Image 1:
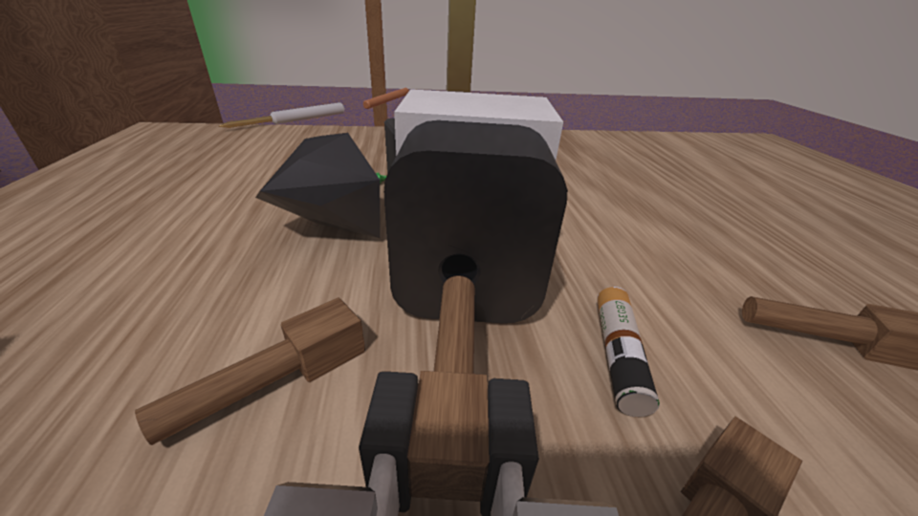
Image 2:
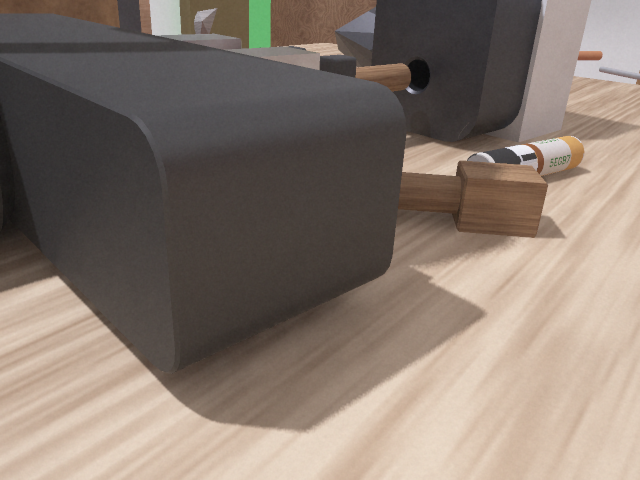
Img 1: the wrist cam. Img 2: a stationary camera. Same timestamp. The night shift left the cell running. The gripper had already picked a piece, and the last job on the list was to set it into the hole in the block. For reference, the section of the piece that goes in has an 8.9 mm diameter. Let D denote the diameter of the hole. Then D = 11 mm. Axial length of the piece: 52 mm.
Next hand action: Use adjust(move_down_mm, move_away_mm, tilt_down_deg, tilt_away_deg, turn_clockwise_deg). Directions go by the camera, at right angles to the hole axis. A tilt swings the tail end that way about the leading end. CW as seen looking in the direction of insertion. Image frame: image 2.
adjust(0.1, 0.2, 0, 0, 0)
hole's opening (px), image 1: (459, 271)
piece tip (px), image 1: (458, 288)
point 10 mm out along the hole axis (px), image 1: (458, 292)
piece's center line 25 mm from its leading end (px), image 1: (454, 357)
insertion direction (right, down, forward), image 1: [0.04, -0.56, 0.83]
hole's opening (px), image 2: (415, 75)
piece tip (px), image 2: (400, 76)
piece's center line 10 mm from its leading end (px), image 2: (381, 79)
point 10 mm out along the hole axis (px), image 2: (397, 77)
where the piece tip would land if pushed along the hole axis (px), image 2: (416, 75)
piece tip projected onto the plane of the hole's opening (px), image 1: (459, 271)
